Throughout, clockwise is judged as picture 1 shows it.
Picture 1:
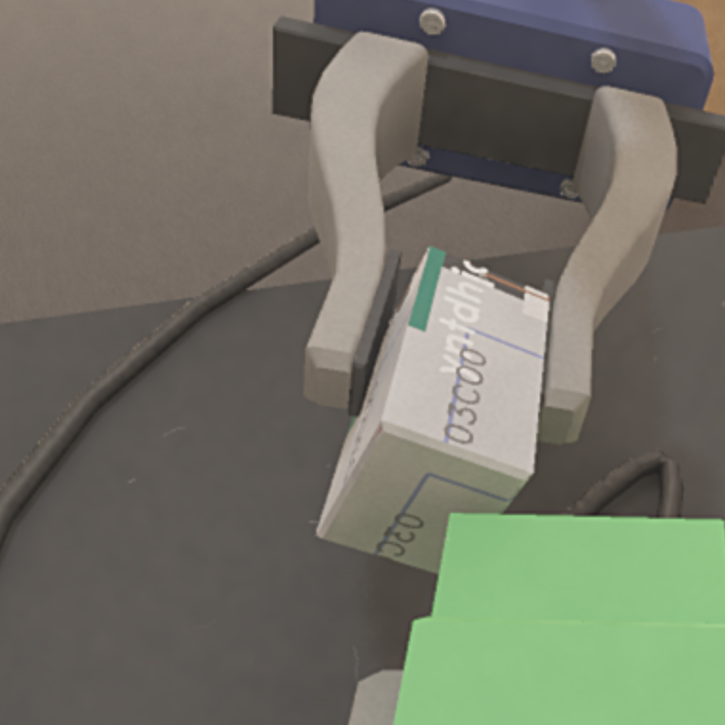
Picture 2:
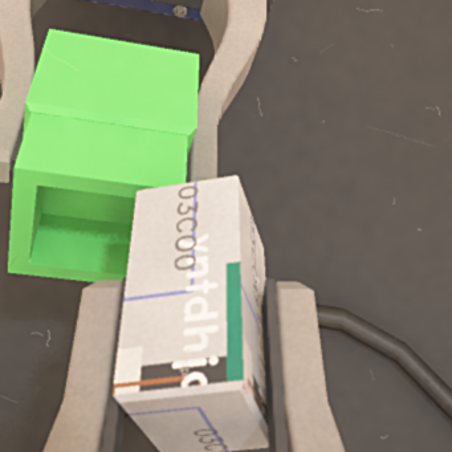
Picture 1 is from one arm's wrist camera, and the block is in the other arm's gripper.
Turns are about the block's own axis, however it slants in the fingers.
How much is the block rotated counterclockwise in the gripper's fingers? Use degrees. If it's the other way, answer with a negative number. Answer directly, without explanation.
-15

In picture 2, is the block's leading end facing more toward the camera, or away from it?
Away

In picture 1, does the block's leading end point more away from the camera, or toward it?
Toward
